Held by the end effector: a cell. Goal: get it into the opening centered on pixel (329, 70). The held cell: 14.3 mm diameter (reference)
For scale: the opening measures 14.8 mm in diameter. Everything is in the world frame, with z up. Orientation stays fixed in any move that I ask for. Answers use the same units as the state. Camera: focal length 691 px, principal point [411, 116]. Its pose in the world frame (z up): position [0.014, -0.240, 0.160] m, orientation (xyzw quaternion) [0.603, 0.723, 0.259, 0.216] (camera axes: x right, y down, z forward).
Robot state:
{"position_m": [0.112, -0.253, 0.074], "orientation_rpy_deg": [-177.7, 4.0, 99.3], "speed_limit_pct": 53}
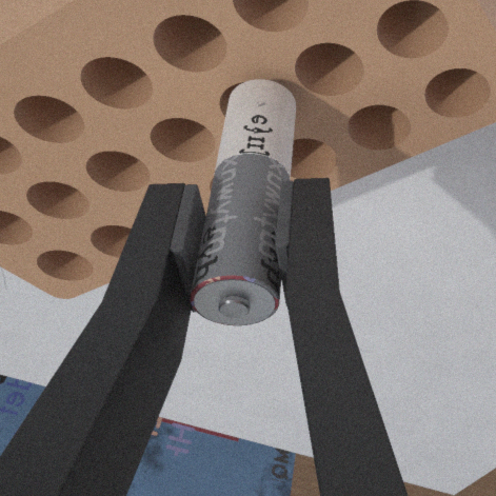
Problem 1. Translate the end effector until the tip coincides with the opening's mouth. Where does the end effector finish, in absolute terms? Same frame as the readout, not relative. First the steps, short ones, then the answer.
Now at [0.112, -0.253, 0.074]
Move by [-0.009, 0.013, -0.004]
x: 0.112 - 0.009 = 0.103
y: -0.253 + 0.013 = -0.240
z: 0.074 - 0.004 = 0.070
Answer: [0.103, -0.240, 0.070]
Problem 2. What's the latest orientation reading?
[-177.7, 4.0, 99.3]
